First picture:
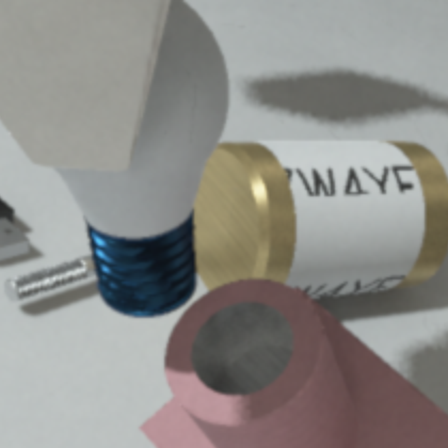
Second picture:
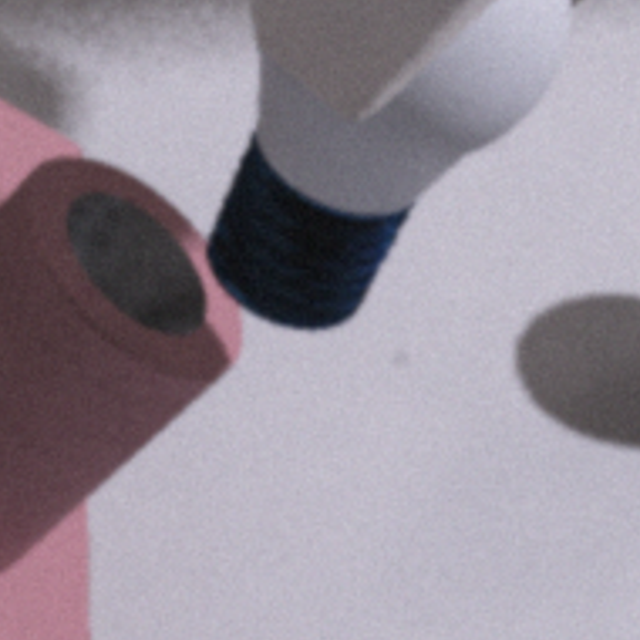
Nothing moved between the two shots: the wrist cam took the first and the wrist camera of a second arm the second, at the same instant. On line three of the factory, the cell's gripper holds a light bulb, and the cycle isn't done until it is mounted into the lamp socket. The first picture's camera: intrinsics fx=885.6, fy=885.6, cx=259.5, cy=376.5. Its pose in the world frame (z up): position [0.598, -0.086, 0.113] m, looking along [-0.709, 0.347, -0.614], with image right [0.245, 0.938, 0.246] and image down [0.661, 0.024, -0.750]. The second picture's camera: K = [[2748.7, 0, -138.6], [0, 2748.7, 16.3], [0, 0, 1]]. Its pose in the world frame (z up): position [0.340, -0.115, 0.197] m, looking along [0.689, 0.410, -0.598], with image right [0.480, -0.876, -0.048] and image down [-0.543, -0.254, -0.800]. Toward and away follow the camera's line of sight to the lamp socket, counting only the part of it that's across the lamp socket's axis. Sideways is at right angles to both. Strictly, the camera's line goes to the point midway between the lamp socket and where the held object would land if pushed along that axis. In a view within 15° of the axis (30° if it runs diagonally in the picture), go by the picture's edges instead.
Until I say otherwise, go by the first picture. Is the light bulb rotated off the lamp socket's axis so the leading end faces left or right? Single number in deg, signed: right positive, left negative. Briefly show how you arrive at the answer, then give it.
Leading end at (148, 285)
20 mm back along its center line: (133, 161)
If it were straight, that would be at (86, 196)
The difference has a component of 57.8 px right
At about 8.44 px/mm, that's 57.8 / 8.44 = 6.8 mm
Its rear end leans asin(6.8 / 20) = 20° that way, so its leading end points left
So: -20
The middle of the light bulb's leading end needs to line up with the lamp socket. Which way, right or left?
right
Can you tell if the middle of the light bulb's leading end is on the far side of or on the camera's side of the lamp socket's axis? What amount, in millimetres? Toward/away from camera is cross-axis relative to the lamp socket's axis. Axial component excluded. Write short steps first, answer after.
The first picture: leading end at (148, 285), lamp socket at (241, 347)
The second picture: leading end at (283, 272), lamp socket at (137, 262)
Let g be the gap along the axis, d the offset away from the first picture's camera, and s the offset to the right in the first picture
s ≈ -6.4 mm
In the first picture it looks 13.7 mm out along the axis: 0.54 g + 0.84 d + 0.04 s = 13.7
In the second picture it looks 8.0 mm out along the axis: 0.86 g - 0.49 d - 0.16 s = 8.0
Solving: g = 12.9 mm, d = 8.3 mm
So: far side, 8.3 mm
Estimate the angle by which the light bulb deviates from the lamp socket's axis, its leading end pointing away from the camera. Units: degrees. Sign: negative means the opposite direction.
-7
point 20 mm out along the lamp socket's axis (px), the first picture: (198, 273)
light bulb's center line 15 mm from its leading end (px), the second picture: (345, 141)
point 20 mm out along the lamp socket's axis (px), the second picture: (286, 118)
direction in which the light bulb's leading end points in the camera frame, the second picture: [-0.23, 0.74, 0.63]
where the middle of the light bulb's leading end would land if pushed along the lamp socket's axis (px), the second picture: (184, 363)
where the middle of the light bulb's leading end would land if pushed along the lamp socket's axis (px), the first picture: (179, 331)
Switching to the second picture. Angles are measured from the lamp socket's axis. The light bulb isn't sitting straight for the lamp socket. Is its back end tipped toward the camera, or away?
Toward
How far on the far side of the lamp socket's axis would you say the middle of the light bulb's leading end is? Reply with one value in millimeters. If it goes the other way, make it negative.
-5.6
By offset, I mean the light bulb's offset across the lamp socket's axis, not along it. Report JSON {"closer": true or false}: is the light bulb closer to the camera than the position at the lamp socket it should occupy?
{"closer": true}
